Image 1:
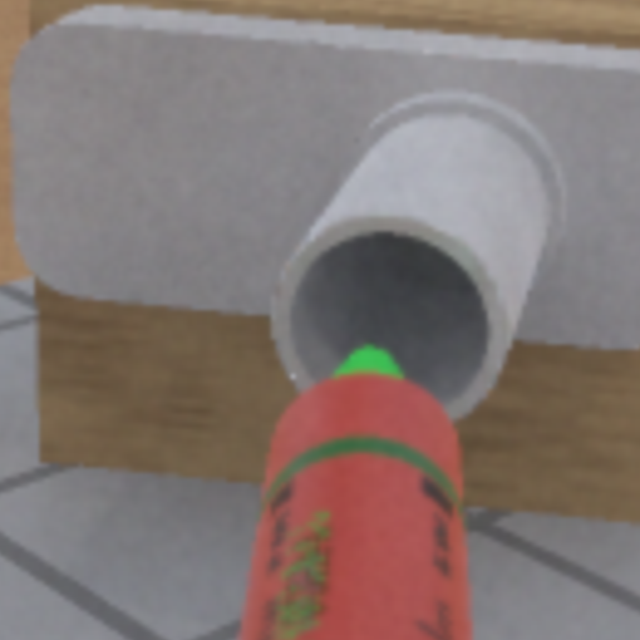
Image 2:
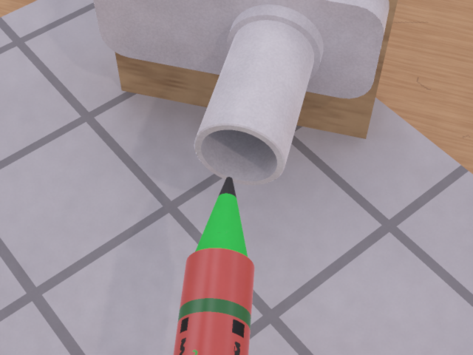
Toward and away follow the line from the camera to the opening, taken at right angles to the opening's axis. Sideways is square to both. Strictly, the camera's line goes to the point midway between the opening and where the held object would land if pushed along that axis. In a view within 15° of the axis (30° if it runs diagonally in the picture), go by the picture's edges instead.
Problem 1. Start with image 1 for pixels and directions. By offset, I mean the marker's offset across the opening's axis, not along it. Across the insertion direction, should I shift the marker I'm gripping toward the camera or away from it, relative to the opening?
I should shift it away from the camera.
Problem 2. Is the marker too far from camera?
No
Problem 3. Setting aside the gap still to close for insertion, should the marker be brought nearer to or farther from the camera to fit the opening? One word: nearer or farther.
farther
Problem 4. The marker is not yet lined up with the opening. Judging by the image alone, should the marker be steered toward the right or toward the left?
Toward the right
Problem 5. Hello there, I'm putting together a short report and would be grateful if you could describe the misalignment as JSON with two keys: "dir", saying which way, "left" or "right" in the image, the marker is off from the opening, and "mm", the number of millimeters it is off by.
{"dir": "left", "mm": 0.9}
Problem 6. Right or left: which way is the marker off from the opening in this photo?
It's off to the left.
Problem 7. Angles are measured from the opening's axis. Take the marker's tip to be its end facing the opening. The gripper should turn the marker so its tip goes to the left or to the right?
So the tip goes to the right.
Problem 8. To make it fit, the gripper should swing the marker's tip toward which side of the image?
Right
